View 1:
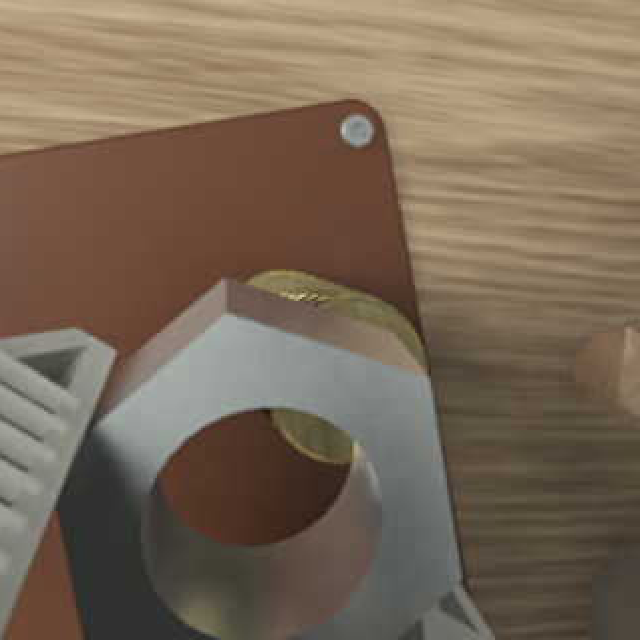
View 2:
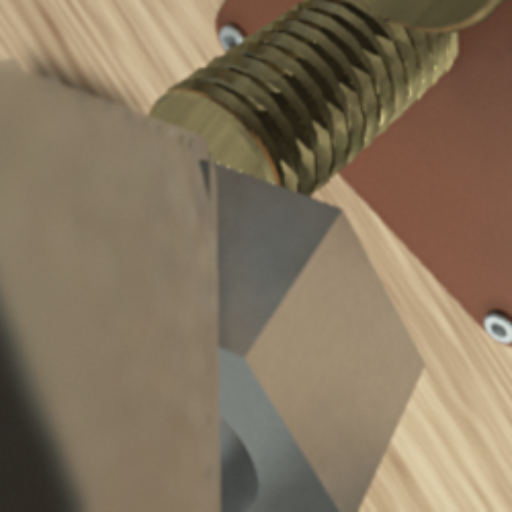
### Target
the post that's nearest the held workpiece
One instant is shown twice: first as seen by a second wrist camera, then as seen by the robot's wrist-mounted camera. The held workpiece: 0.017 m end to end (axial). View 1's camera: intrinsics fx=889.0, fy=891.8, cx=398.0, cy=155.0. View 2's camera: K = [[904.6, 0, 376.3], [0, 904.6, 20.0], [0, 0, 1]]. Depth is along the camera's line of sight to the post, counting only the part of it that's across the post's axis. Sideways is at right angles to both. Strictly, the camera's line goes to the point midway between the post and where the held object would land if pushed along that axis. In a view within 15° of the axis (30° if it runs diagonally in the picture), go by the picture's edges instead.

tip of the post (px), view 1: x=351, y=380
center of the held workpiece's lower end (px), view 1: x=257, y=450
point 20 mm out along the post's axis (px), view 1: x=411, y=423
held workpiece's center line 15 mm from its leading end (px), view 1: x=264, y=514
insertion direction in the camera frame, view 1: [-0.34, 0.04, 0.94]
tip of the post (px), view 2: x=207, y=171
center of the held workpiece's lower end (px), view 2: x=254, y=291
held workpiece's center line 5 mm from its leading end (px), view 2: x=228, y=329
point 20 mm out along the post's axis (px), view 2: x=60, y=286
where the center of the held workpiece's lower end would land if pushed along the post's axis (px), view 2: x=297, y=250
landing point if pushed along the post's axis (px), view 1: x=245, y=433
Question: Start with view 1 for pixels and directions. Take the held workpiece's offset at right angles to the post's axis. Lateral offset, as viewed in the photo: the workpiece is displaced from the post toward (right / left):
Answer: Left
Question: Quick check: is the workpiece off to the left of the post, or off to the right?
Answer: It's off to the left.
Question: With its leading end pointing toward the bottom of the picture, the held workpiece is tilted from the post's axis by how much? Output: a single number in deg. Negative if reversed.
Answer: -5
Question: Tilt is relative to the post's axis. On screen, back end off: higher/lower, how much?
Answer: Lower, 5°
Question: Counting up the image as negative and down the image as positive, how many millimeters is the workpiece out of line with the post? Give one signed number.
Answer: +4.9 mm
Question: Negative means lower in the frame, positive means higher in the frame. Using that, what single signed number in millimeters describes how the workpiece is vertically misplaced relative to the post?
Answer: -4.9 mm
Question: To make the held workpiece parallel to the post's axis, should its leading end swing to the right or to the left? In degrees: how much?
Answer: left, 8°
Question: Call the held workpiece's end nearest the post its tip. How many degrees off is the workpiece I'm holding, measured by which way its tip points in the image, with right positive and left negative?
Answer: 8°
